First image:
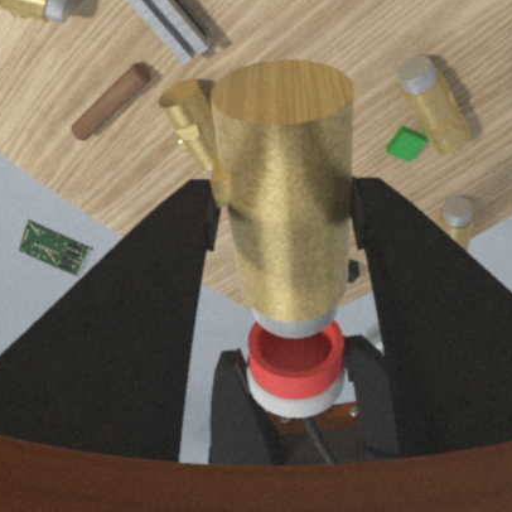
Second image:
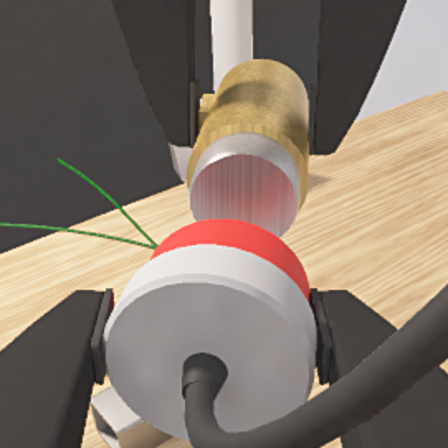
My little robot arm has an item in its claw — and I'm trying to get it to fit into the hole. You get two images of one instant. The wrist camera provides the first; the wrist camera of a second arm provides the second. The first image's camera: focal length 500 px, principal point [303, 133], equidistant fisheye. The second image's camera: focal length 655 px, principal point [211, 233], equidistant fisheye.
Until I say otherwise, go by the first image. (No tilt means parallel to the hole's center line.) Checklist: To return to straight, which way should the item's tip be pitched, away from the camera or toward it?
The tip should be pitched 4.2° toward the camera.

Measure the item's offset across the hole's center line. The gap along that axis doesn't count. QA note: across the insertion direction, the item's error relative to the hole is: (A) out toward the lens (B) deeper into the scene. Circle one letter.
A

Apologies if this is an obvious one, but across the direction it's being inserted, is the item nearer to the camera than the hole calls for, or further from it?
nearer

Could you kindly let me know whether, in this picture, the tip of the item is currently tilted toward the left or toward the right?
The tip is tilted toward the right.

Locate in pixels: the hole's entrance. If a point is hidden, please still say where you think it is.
[295, 339]

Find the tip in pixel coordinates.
[295, 305]

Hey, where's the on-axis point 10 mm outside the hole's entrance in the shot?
[295, 320]

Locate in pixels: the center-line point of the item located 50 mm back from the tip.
[286, 164]

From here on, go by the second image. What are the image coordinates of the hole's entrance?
[226, 294]

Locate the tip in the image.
[243, 203]

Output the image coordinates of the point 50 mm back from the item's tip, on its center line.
[257, 124]

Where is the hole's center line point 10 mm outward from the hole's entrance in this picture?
[233, 269]

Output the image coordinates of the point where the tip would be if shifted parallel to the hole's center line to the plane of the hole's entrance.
[226, 258]

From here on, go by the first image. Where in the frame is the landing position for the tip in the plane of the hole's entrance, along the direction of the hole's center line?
[296, 358]

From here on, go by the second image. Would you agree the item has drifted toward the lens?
Yes
